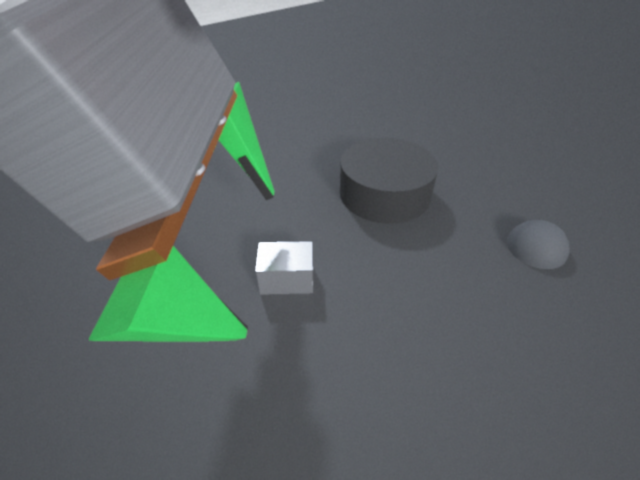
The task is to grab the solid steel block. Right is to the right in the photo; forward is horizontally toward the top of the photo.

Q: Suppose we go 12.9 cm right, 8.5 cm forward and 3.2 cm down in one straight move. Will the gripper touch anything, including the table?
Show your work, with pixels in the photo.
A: Path of the gripper's tip: (258, 253) to (472, 195)
Height above the table: 4.0 cm to 0.8 cm
After 6.6 cm, a finger hits the cylinder at (360, 180).
Answer: Yes.
